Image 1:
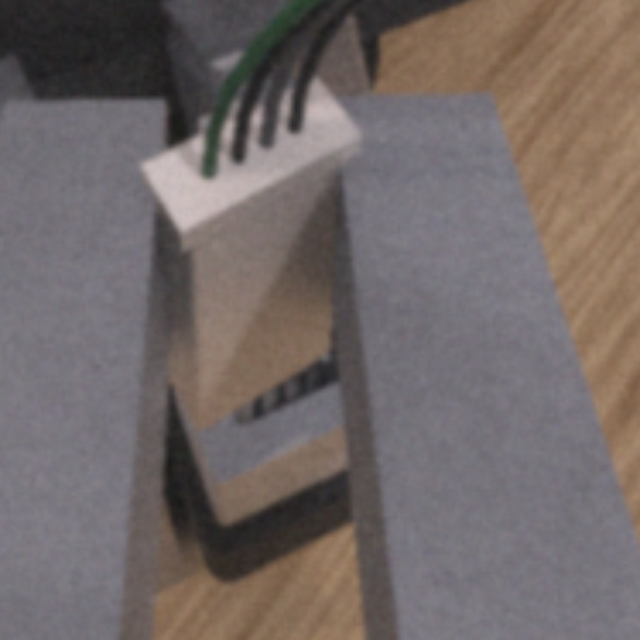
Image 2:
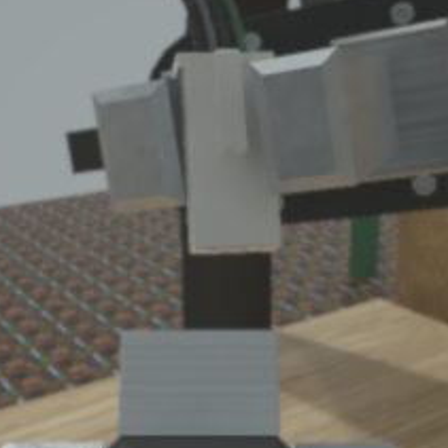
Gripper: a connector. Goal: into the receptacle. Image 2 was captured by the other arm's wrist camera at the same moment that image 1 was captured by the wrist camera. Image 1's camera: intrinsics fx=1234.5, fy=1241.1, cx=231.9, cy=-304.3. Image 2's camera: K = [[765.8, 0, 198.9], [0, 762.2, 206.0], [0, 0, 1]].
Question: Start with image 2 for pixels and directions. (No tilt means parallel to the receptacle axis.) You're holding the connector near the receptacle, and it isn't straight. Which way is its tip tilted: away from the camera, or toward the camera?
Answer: away

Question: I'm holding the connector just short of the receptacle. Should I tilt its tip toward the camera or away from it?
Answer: Toward the camera.

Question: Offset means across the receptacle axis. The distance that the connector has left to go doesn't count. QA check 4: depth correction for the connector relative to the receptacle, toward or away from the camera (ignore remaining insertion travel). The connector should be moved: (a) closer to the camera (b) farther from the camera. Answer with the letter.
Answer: a

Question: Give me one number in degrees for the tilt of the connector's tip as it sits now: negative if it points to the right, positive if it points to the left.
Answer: -3°

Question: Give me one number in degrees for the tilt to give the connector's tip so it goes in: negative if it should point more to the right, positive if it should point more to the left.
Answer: +3°

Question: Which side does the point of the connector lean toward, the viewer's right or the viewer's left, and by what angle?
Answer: The viewer's right, 3°

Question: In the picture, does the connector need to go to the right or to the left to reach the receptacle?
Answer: It needs to go to the left.

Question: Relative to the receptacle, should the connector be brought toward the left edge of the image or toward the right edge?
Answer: It should be brought toward the left edge.
